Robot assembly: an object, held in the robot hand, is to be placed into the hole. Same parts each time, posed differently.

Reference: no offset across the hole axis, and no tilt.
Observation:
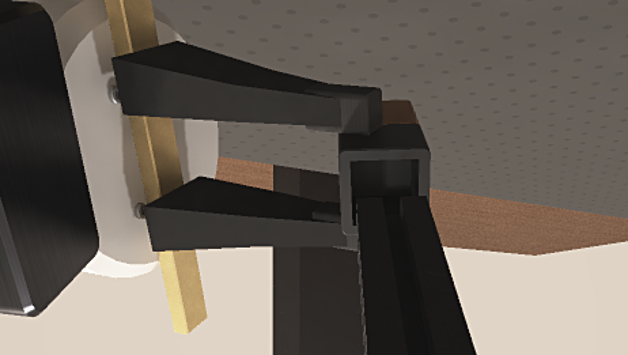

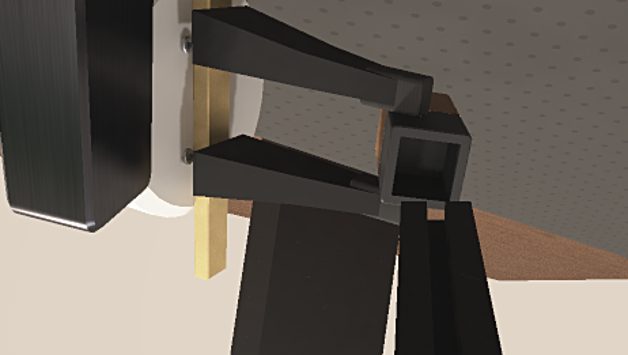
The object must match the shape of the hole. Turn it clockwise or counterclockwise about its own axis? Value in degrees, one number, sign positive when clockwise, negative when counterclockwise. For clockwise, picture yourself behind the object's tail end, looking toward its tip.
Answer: +9
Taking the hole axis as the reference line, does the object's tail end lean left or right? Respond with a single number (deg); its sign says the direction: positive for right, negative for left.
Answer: -4
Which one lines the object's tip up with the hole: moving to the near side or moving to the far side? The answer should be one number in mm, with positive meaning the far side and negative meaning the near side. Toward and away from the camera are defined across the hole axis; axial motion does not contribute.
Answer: +0.9

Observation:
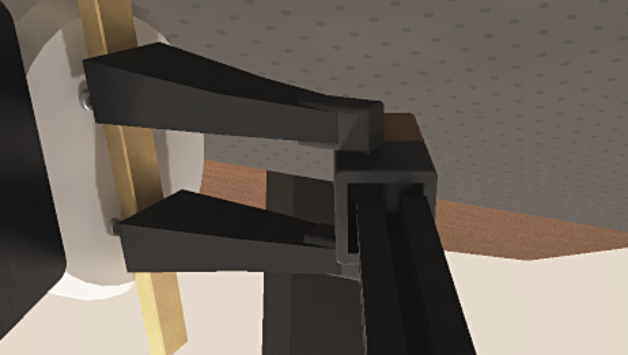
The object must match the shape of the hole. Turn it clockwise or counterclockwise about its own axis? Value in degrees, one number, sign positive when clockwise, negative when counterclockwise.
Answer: +1
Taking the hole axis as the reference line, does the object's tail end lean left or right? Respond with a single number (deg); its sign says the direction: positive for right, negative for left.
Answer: 0
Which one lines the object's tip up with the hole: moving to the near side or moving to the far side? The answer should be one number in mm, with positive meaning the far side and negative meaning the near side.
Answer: -1.5

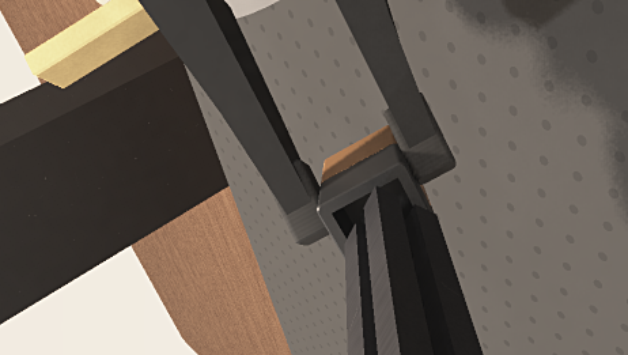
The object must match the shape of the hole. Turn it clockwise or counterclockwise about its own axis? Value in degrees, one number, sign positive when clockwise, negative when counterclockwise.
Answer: +35
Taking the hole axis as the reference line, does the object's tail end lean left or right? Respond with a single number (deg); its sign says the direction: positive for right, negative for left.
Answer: 0
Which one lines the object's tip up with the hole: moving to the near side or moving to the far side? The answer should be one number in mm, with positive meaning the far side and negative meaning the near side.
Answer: +0.6

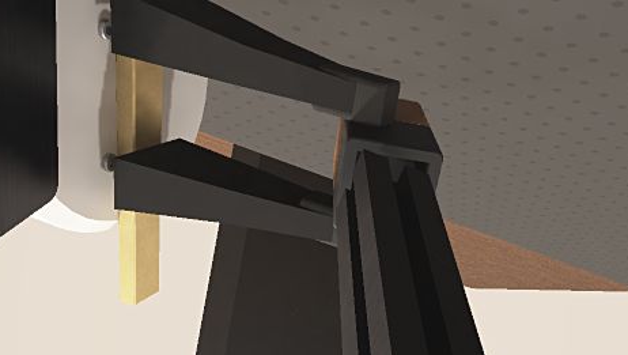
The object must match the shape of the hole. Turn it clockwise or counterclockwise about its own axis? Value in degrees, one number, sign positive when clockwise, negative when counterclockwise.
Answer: -13
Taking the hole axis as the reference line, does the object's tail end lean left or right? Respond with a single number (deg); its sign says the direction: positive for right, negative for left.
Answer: 0
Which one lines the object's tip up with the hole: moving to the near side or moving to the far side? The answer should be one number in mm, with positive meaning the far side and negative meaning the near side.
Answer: +4.5

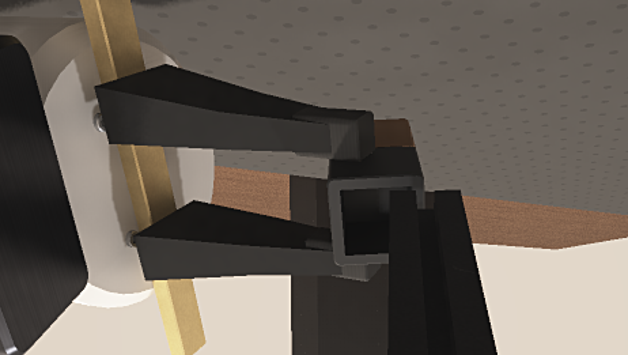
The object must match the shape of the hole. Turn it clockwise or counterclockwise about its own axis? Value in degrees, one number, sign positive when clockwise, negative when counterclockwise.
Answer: -2
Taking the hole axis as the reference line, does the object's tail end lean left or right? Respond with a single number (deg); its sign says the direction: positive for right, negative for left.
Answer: -3
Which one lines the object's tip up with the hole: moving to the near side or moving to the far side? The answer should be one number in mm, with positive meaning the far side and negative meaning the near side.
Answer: +2.9

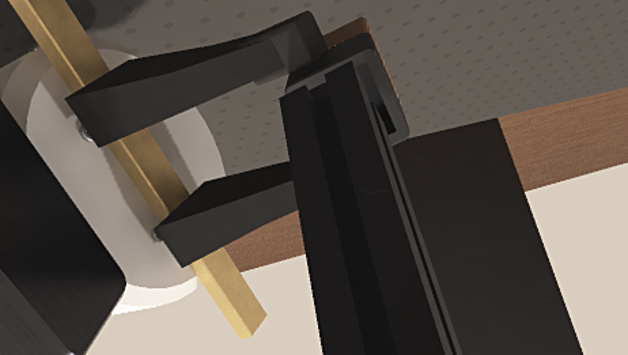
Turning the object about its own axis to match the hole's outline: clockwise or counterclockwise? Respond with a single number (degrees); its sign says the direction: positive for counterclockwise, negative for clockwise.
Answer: -2
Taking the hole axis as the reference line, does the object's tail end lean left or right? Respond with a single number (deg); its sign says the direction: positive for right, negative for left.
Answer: +8
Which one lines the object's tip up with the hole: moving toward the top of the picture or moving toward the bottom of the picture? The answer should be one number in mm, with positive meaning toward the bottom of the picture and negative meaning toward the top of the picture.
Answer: +6.9

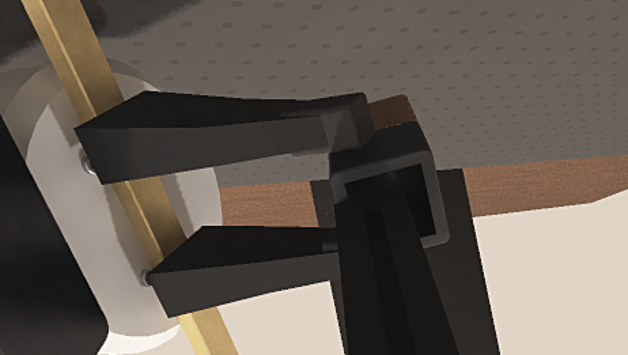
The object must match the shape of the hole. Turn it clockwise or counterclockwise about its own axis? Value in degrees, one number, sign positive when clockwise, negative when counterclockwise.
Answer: +1
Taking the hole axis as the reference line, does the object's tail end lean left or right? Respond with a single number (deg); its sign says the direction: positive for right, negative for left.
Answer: +1
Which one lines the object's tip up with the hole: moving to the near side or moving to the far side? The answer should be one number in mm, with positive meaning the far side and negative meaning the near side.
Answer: -3.0
